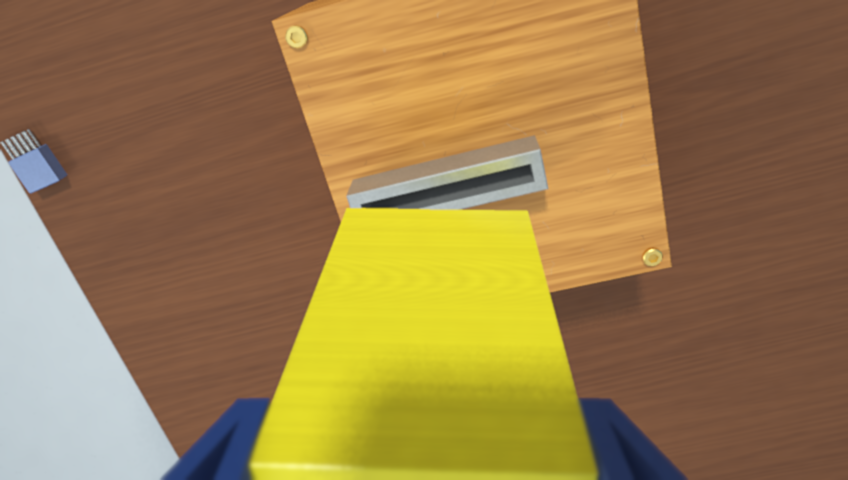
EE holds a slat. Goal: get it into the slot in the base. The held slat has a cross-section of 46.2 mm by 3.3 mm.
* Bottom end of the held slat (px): x=436, y=214
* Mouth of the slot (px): x=446, y=193
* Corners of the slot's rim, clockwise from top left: x=360, y=204, x=531, y=163, x=534, y=181, x=365, y=221
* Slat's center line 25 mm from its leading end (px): x=434, y=258
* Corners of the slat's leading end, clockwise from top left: x=346, y=207, x=527, y=210, x=526, y=222, x=347, y=219
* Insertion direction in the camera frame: [0.04, -0.42, 0.91]
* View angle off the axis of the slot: 21°
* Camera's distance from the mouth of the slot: 18.5 cm
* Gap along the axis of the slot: 1.4 cm
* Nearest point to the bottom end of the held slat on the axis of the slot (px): x=445, y=212
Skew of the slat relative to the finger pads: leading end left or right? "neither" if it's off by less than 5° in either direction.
neither
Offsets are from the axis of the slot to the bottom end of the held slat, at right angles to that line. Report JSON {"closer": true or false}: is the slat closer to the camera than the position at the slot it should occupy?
{"closer": false}
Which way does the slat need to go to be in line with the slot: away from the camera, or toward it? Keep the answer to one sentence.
It needs to go toward the camera.
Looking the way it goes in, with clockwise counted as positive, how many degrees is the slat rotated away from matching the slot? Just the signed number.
+15
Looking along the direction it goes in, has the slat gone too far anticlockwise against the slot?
No
